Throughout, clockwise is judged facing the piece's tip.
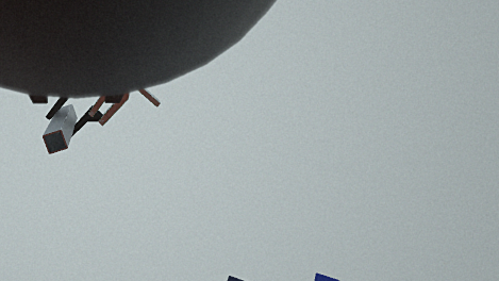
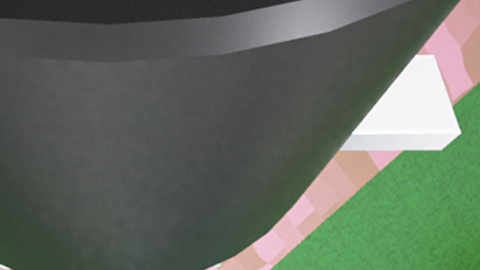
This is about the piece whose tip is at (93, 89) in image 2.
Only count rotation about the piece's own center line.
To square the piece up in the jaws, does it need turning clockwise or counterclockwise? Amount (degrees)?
30° counterclockwise
